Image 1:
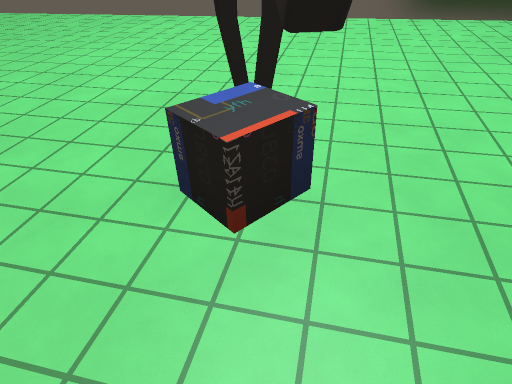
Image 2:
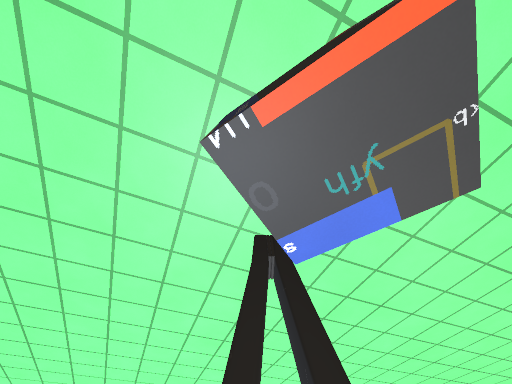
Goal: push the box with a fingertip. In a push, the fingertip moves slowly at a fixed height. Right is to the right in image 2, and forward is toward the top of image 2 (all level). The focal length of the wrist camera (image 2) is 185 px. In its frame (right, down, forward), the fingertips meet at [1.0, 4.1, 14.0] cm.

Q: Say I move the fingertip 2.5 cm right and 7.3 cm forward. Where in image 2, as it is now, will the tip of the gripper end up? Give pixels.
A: [317, 151]

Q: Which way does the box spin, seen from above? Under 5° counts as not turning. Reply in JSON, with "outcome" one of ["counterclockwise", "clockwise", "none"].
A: {"outcome": "none"}

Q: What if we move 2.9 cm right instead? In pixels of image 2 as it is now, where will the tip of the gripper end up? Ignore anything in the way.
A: [306, 245]

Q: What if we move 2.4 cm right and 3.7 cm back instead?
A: [295, 277]
